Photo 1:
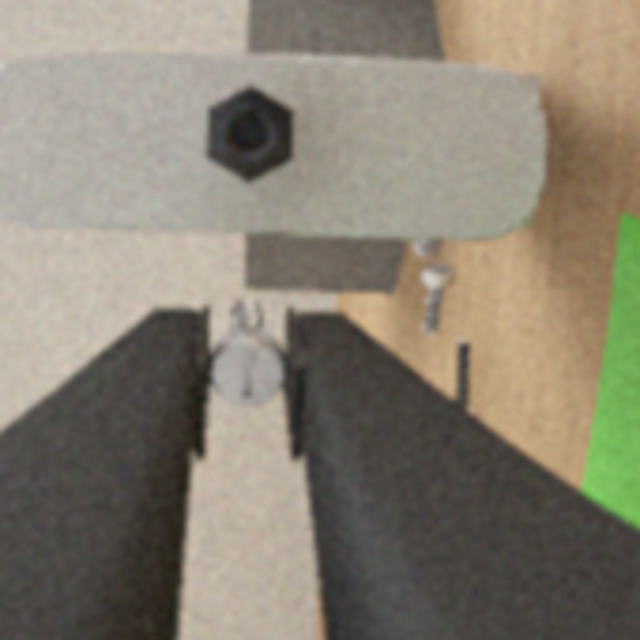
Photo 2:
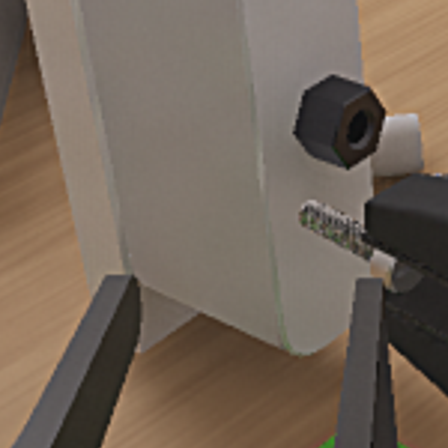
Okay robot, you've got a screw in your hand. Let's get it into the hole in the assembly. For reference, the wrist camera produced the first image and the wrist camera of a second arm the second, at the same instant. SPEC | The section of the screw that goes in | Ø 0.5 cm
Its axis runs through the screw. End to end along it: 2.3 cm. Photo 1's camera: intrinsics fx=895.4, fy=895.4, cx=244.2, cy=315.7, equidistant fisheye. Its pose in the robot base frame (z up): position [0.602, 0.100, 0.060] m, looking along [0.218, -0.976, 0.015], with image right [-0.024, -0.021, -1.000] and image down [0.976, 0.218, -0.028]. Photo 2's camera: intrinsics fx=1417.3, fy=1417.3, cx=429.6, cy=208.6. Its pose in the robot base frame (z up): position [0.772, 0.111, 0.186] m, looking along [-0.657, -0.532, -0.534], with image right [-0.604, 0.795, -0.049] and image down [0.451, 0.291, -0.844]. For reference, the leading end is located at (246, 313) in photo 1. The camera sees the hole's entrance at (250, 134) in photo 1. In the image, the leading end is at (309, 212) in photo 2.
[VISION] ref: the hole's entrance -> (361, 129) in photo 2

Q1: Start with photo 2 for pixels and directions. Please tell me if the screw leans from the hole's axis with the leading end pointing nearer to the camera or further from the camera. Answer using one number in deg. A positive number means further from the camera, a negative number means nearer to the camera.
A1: 4
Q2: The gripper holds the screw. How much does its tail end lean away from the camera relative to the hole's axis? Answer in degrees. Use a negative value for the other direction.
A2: -4
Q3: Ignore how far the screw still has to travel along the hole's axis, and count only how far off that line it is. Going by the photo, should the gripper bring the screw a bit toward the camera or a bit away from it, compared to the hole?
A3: A bit away from the camera, 20 mm.
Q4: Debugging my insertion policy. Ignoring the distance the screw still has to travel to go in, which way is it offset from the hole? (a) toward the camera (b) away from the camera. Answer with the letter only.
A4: a
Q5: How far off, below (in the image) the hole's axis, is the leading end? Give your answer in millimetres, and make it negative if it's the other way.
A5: 17
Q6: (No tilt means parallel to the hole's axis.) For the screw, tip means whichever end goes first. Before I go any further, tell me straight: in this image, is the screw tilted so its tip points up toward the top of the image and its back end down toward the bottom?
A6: Yes
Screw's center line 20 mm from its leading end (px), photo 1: (247, 364)
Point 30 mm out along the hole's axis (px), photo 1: (246, 138)
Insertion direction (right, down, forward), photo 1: [0.02, -0.22, 0.98]
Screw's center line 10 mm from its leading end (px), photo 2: (351, 235)
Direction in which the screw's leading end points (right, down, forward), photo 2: [-0.73, -0.36, 0.58]
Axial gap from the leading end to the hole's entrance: 10 mm
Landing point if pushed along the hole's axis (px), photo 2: (262, 194)
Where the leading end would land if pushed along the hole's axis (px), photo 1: (247, 299)
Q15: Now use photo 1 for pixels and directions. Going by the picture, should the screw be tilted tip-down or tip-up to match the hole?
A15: tip-down
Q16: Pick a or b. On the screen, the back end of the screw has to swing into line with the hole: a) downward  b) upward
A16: b
